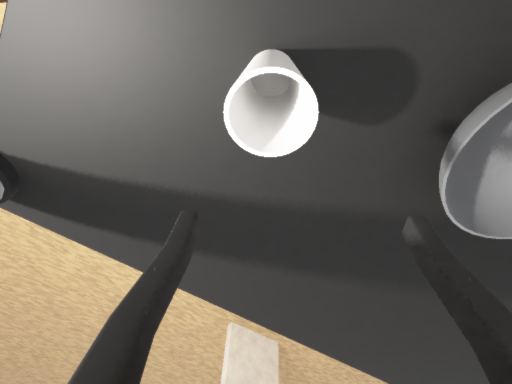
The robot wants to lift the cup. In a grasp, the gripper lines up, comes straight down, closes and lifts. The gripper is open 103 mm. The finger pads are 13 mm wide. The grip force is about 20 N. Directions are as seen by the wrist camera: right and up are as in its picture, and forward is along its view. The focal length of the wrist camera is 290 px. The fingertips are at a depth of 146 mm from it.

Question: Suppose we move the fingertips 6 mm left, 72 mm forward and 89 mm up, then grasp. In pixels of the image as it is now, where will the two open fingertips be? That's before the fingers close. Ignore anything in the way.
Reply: (209, 94) and (346, 95)

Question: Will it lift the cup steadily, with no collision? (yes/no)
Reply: yes

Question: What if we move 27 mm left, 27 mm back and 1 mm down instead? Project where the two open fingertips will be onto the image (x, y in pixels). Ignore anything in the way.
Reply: (122, 228) and (373, 235)

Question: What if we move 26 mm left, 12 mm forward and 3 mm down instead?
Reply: (156, 223) and (345, 228)

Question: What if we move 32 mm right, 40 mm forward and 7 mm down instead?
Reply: (260, 224) and (423, 228)

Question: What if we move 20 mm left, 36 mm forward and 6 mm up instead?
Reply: (178, 205) and (342, 209)

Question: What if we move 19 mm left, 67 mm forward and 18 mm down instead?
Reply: (191, 236) and (331, 240)

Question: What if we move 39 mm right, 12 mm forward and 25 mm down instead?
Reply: (273, 262) and (465, 268)

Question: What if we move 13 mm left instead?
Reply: (172, 220) and (377, 225)

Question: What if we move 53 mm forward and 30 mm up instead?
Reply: (213, 169) and (364, 171)
